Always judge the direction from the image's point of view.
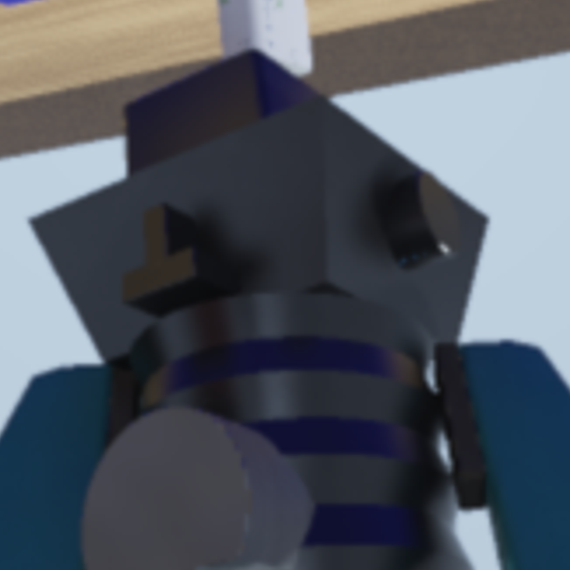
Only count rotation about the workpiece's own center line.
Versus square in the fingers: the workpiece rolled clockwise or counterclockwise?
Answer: Counterclockwise

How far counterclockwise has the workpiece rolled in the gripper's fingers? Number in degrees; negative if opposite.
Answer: 31
